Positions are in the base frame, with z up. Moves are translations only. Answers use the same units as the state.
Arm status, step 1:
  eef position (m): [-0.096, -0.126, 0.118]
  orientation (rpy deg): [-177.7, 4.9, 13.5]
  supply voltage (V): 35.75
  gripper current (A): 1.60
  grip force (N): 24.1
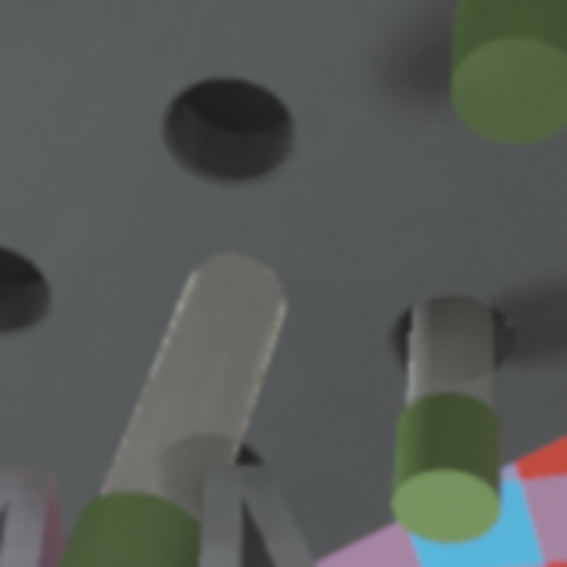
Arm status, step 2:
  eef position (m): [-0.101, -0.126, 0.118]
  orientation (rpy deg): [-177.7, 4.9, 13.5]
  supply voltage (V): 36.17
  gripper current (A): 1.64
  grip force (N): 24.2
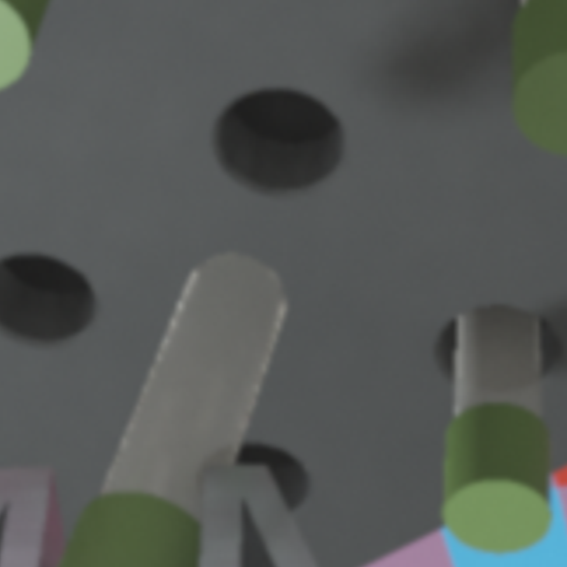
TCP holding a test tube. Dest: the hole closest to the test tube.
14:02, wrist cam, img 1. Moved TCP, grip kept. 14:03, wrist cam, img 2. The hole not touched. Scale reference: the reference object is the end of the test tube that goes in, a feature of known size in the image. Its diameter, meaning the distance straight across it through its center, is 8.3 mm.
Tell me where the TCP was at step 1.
[-0.096, -0.126, 0.118]
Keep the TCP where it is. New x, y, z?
[-0.101, -0.126, 0.118]
